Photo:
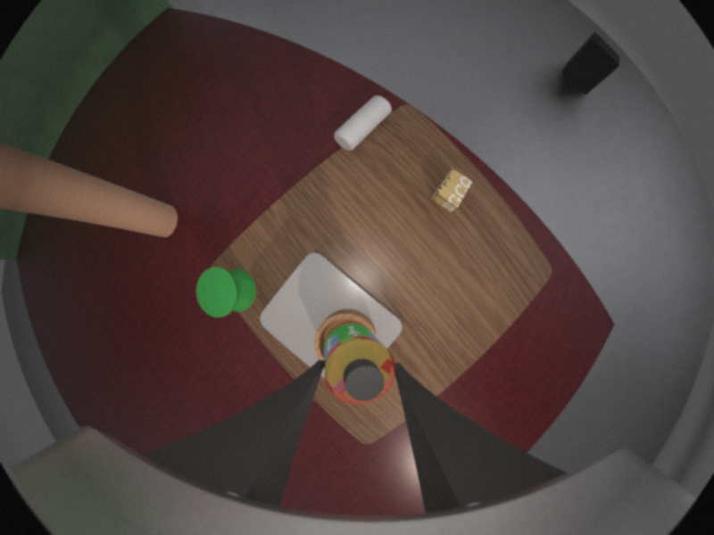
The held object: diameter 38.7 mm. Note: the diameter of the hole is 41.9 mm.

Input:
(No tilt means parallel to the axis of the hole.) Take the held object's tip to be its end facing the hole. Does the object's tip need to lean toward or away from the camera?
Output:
It needs to lean toward the camera.
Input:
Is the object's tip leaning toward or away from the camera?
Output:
It's leaning away from the camera.
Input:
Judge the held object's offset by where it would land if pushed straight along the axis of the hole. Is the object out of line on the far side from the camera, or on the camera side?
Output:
On the camera side, 1 mm.
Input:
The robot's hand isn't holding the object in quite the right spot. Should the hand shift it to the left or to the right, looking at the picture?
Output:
It should shift it to the left.
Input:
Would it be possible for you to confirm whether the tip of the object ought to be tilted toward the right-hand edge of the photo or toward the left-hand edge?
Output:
It ought to be tilted toward the right-hand edge.
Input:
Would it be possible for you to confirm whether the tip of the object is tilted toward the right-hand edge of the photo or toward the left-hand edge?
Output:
It is tilted toward the left-hand edge.
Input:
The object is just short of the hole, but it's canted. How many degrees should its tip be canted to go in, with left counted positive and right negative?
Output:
-8.4°
